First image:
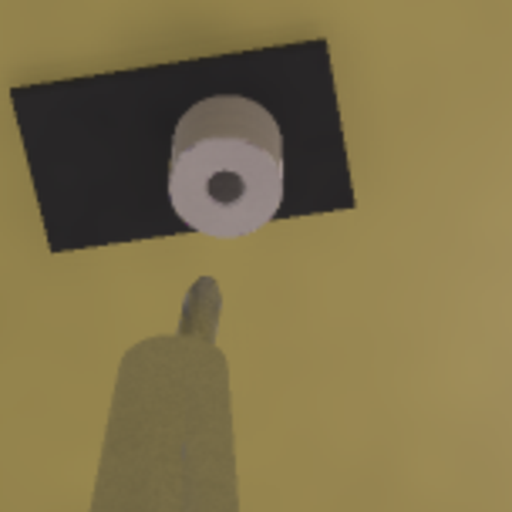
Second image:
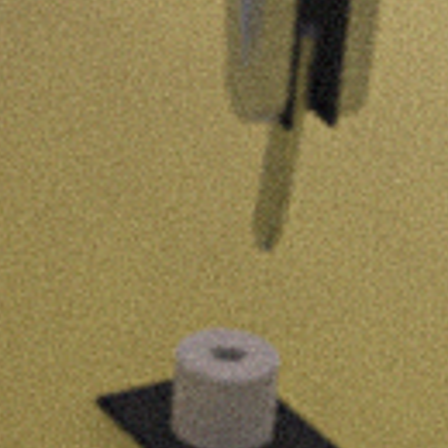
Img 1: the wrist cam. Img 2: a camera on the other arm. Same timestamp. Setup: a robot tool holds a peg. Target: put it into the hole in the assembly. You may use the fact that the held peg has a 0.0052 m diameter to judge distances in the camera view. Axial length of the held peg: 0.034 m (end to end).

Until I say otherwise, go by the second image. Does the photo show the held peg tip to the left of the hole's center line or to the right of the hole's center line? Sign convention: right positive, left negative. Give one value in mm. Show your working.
Tip at (265, 246), hole at (228, 352)
Gap along the axis ≈ 19.4 mm
Pushed straight in, it lands at (254, 356)
Its miss has a component of 26.8 px right
Scale that way ≈ 5.99 px/mm
Offset = 26.8 / 5.99 = 4.5 mm
=> 4.5

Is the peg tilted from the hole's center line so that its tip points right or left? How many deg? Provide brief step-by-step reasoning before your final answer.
Tip at (265, 246)
30 mm back along its center line: (299, 57)
If it were straight, that would be at (283, 49)
The difference has a component of 16.1 px right
At about 6.9 px/mm, that's 16.1 / 6.9 = 2.3 mm
Its tail end leans asin(2.3 / 30) = 4° that way, so its tip points left
=> Left, 4°

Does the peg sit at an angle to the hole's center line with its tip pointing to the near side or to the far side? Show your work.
Tip at (265, 246)
30 mm back along its center line: (299, 57)
If it were straight, that would be at (283, 49)
The difference has a component of 4.3 px to the near side
At about 2.19 px/mm, that's 4.3 / 2.19 = 2.0 mm
Its tail end leans asin(2.0 / 30) = 4° that way, so its tip points to the far side
=> Far side
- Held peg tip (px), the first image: (206, 285)
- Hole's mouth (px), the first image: (225, 188)
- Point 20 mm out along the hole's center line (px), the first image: (222, 263)
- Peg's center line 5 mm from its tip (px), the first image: (201, 308)
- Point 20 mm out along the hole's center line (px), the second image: (237, 238)
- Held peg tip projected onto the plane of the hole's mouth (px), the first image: (211, 211)
